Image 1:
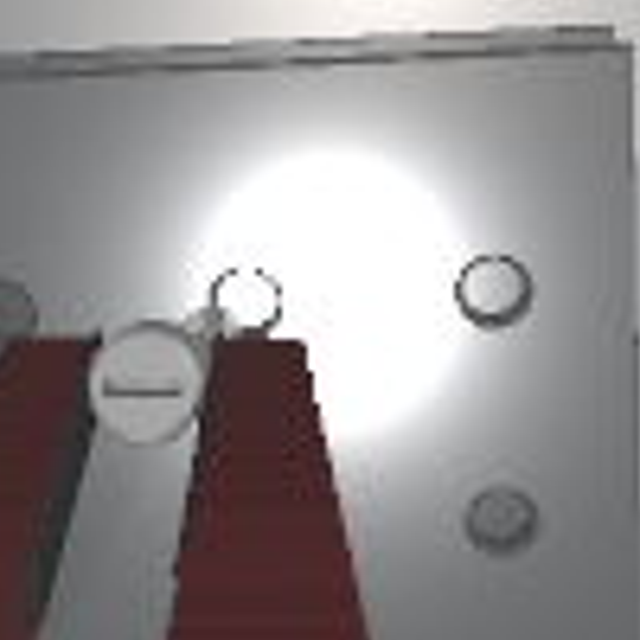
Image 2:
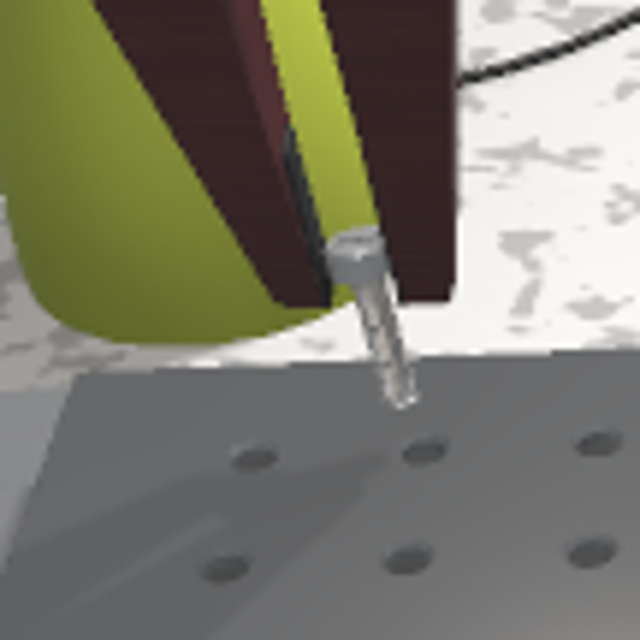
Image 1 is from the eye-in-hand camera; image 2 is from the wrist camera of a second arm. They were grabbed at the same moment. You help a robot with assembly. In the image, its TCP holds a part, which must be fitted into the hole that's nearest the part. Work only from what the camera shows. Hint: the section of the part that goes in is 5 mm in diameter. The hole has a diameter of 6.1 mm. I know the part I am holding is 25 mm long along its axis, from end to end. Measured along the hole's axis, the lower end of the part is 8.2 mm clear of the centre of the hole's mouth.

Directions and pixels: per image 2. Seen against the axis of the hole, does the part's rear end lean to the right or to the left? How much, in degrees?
Left, 5.5°
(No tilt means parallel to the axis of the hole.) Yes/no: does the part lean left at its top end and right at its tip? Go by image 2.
yes
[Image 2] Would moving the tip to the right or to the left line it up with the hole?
Right
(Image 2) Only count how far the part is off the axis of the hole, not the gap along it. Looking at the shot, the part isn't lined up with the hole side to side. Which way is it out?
Left
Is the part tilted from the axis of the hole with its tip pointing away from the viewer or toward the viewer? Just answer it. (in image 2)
Toward
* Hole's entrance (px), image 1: (245, 304)
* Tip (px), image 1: (215, 329)
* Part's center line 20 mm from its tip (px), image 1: (158, 375)
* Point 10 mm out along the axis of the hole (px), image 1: (236, 335)
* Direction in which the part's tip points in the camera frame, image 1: [0.13, -0.10, 0.99]
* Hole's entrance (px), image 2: (423, 448)
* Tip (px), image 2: (401, 401)
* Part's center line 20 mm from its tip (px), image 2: (365, 271)
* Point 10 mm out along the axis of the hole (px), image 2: (414, 390)
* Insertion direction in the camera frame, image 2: [0.06, 0.78, 0.62]
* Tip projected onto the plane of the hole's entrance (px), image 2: (408, 448)
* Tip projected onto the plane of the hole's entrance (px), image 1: (223, 304)
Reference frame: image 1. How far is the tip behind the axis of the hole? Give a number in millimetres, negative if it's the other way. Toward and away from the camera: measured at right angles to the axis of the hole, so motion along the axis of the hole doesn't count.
0.7
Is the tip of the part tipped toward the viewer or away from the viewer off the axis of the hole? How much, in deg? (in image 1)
Away, 4.1°
